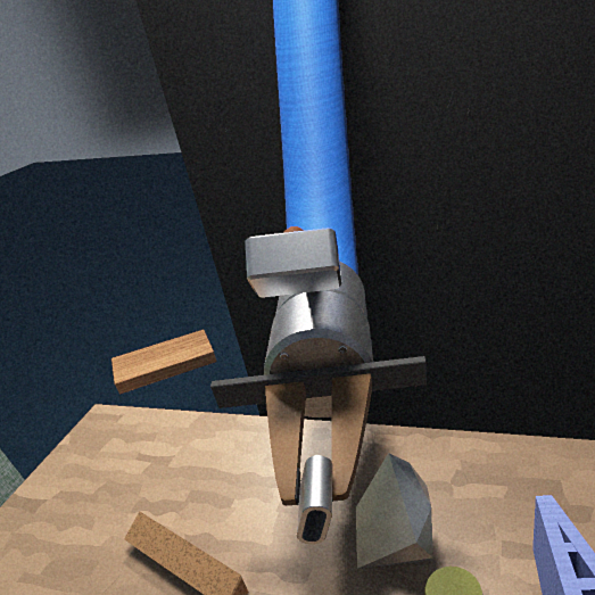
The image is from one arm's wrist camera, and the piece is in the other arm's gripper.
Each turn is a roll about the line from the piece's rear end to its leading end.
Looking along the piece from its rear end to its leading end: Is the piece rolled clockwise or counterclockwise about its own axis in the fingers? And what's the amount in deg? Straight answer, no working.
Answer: counterclockwise, 19°
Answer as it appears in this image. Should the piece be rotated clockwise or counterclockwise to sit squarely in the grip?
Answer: counterclockwise
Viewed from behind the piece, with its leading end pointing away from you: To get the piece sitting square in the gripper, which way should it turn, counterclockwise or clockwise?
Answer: clockwise
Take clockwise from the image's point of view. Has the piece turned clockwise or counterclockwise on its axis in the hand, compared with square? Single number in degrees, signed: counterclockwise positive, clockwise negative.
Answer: -19
